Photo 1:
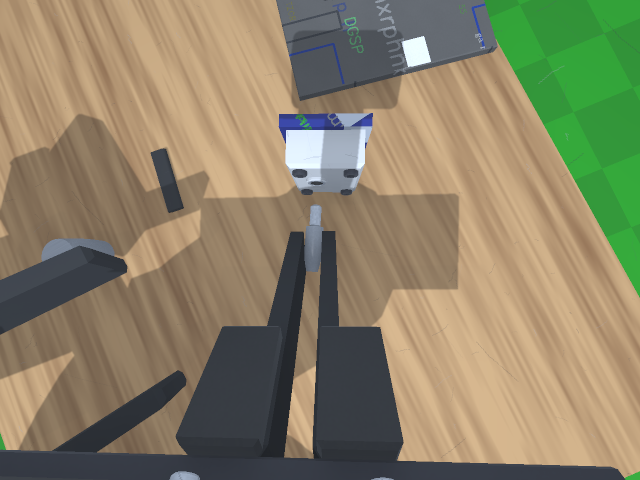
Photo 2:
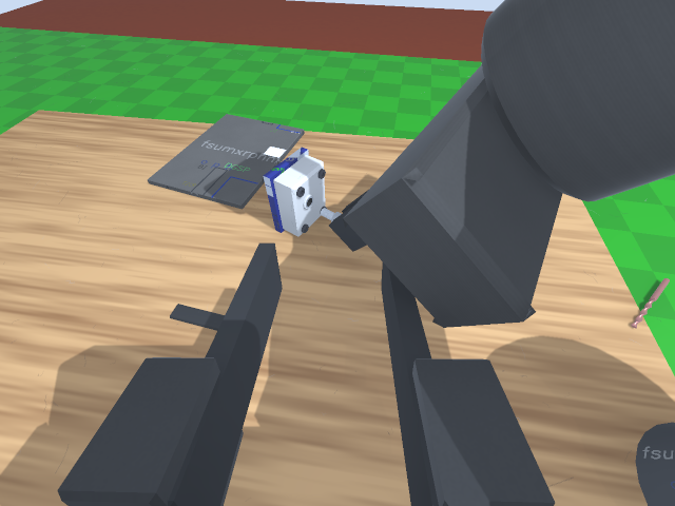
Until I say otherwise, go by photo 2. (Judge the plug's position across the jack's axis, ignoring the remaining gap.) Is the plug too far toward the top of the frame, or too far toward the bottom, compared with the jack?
Too far toward the bottom
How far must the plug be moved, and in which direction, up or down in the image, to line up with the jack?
1.8 mm up
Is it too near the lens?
No
